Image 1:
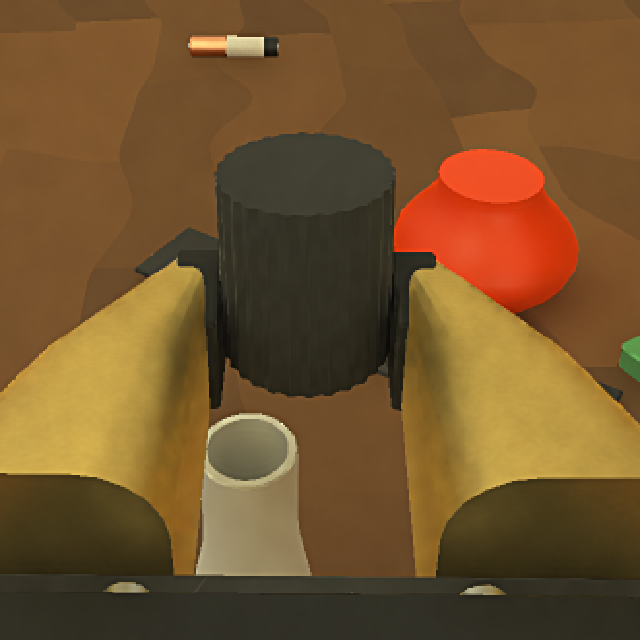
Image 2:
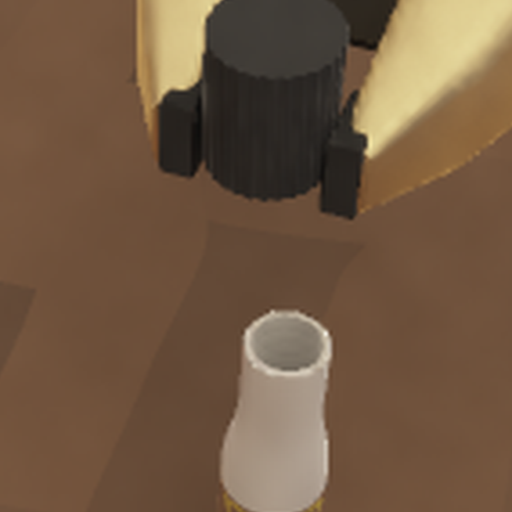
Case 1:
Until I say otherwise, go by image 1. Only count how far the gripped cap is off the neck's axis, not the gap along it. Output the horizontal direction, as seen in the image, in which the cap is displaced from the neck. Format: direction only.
right
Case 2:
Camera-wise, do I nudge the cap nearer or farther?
farther
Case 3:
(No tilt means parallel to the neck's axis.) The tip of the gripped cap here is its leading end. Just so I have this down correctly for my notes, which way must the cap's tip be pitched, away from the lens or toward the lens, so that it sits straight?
Away
